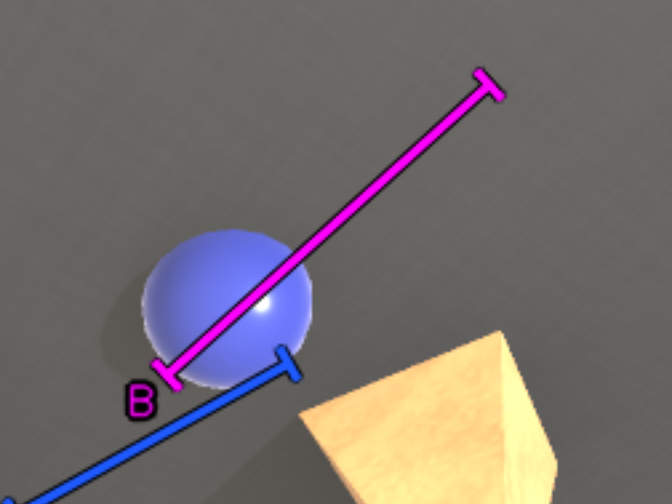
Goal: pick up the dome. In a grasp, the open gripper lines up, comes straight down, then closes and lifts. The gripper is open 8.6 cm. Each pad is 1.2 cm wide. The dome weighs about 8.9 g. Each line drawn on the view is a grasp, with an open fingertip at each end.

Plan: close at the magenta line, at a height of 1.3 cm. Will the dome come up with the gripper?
No.
